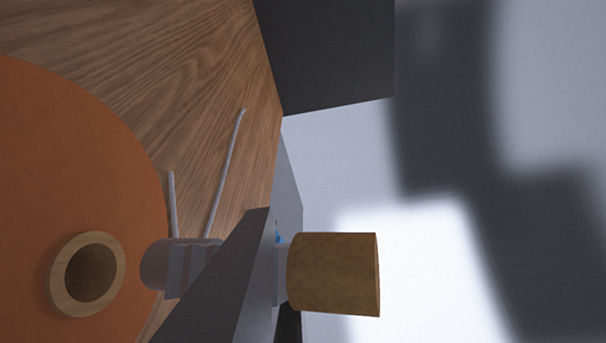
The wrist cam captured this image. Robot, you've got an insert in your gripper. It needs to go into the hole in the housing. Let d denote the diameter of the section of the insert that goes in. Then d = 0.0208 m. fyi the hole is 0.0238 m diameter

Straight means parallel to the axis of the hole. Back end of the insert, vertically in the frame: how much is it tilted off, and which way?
7°, down
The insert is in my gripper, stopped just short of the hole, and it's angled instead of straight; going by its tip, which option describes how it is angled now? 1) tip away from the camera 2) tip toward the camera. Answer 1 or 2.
1
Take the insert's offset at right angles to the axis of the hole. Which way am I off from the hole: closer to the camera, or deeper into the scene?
Deeper into the scene.
